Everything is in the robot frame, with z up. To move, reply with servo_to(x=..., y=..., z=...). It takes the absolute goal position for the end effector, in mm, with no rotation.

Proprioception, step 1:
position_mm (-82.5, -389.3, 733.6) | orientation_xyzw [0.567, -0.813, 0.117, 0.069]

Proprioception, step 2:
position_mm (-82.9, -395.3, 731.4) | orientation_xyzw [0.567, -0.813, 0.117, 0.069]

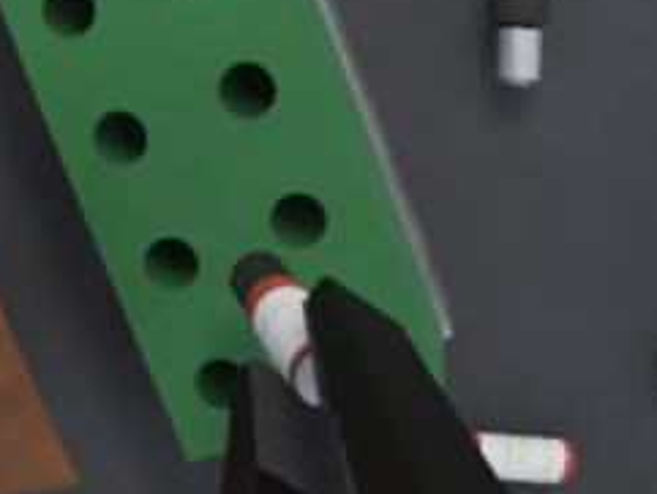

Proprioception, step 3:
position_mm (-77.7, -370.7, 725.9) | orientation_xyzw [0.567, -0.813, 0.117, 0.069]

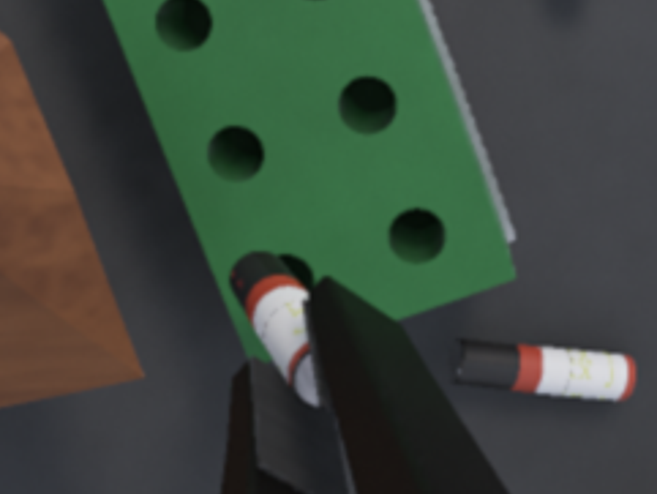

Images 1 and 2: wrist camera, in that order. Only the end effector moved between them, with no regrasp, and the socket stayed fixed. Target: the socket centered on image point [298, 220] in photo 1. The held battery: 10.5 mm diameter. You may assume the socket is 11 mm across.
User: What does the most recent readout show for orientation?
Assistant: [0.567, -0.813, 0.117, 0.069]
